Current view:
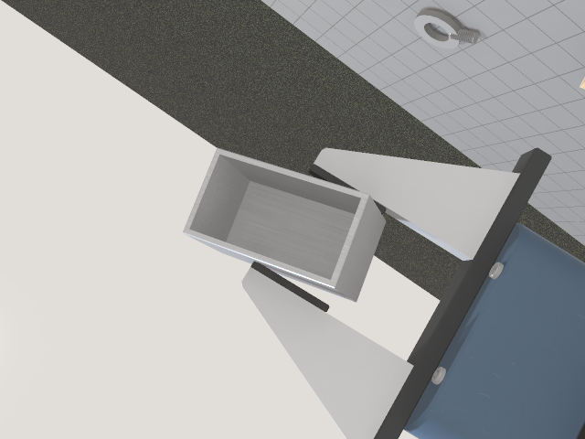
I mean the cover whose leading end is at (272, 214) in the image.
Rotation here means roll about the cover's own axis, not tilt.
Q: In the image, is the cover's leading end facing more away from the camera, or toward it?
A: toward
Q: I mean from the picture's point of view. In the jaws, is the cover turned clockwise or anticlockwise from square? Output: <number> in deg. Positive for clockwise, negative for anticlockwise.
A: -9
